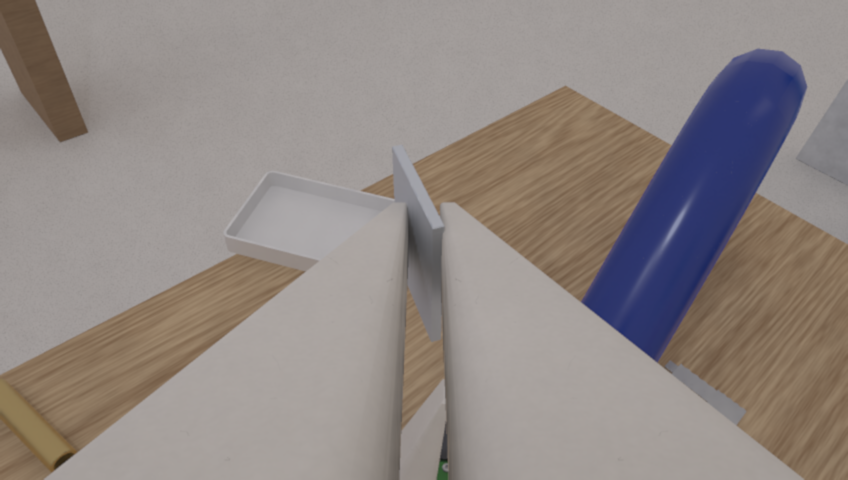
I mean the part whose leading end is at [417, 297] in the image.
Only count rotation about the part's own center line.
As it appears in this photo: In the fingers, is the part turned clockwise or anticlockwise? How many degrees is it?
18° anticlockwise

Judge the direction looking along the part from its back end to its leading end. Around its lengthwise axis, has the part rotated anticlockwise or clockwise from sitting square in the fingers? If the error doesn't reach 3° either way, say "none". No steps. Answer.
anticlockwise

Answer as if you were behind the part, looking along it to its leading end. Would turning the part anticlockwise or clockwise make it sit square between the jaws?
clockwise
